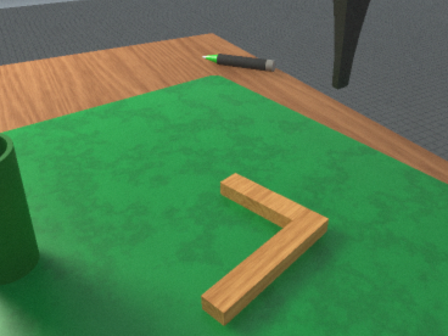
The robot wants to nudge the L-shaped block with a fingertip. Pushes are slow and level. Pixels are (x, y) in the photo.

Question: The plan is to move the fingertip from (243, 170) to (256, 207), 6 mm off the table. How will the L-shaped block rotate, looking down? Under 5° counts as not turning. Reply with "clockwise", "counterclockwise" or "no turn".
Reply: counterclockwise
